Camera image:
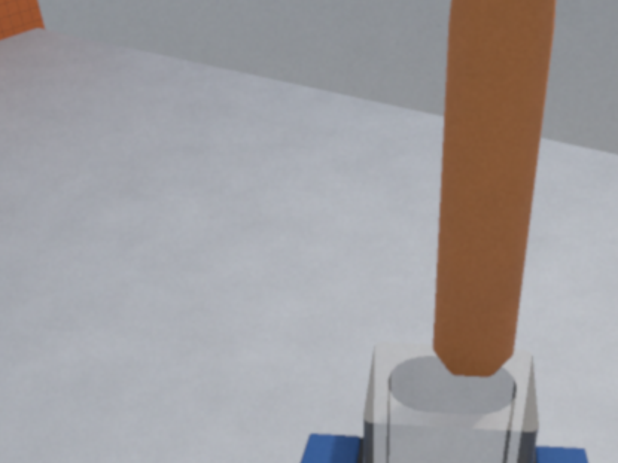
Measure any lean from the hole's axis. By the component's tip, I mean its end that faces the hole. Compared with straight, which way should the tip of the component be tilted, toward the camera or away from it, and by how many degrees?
Toward the camera, 2°
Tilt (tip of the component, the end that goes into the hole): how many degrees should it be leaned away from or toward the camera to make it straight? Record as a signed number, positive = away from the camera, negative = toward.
-2°
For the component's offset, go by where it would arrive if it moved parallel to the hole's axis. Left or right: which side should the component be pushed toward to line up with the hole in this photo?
left
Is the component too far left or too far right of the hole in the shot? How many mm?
Right, 2.6 mm
